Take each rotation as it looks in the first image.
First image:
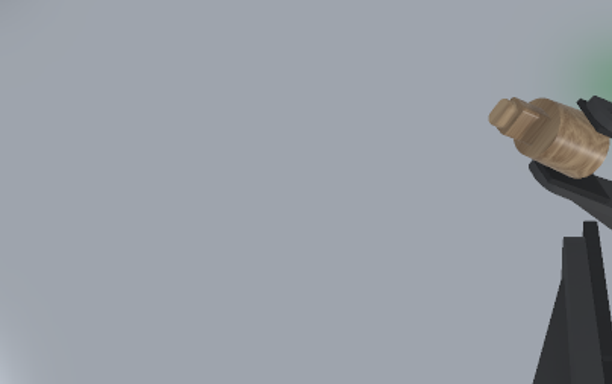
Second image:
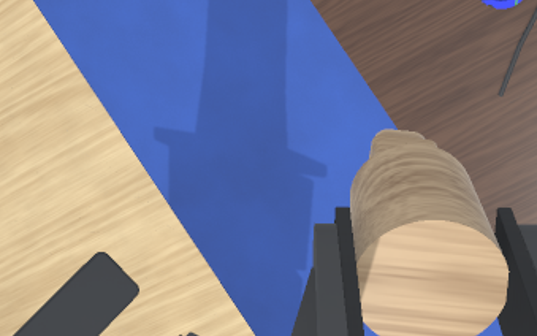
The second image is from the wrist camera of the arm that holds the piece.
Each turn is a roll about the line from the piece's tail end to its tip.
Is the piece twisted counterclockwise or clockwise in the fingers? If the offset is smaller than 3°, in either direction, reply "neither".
Counterclockwise
